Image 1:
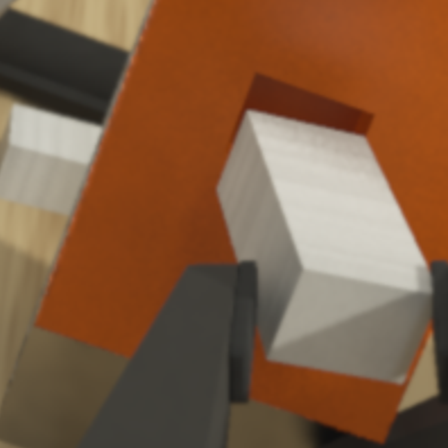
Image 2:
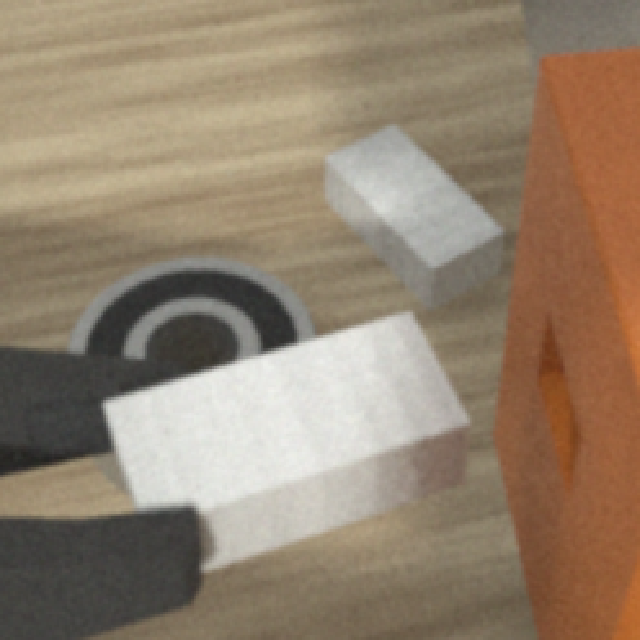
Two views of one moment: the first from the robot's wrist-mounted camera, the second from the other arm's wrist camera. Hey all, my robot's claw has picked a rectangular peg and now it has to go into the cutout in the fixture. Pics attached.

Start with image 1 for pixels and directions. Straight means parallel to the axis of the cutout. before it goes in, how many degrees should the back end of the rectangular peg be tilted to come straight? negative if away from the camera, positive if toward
+4.0°

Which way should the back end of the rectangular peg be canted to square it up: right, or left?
It should be canted left.

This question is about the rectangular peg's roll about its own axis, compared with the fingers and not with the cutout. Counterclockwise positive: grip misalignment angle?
-21.1°

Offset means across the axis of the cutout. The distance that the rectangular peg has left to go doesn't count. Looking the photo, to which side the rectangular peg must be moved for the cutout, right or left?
Right

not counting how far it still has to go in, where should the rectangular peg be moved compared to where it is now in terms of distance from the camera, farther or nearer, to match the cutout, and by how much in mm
farther, 1.7 mm
